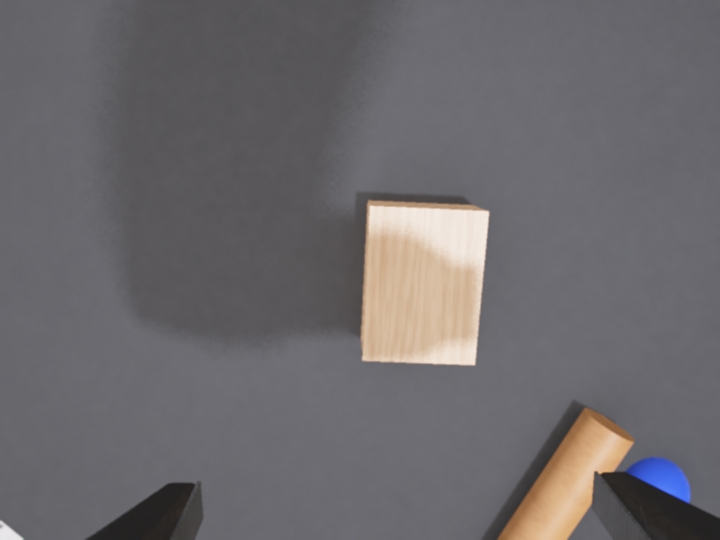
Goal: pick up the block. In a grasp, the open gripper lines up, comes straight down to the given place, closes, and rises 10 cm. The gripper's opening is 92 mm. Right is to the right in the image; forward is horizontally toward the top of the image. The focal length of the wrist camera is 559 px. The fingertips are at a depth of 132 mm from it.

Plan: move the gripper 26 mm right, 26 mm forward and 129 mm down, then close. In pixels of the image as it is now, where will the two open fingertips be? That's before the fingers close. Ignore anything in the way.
(330, 275) and (532, 271)

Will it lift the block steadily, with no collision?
Yes.
